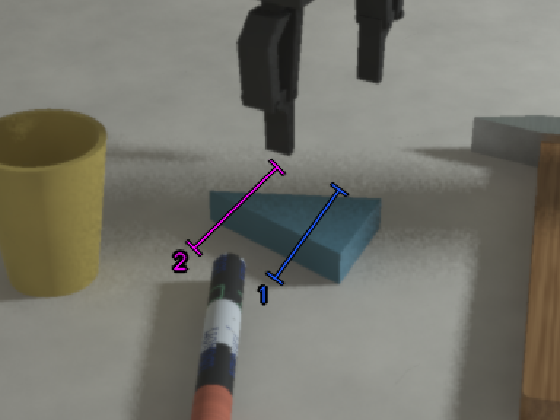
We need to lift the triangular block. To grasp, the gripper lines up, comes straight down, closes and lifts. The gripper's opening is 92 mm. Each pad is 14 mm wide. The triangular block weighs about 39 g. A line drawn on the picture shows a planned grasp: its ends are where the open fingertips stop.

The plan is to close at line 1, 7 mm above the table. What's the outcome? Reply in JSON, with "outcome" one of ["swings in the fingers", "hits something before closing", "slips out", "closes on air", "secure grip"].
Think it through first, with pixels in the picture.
Open fingertips: (275, 278) and (339, 189)
Way in: clear.
The fingers overlap it by 11 mm from their tips.
Width at the pads: 42 mm
Once gripped, the pads press on it about 20° from head-on.
Weight: about 39 g
Center of mass: (309, 228), 0 mm horizontally from the middle of where it's gripped
The pads can hold that.
Answer: {"outcome": "secure grip"}
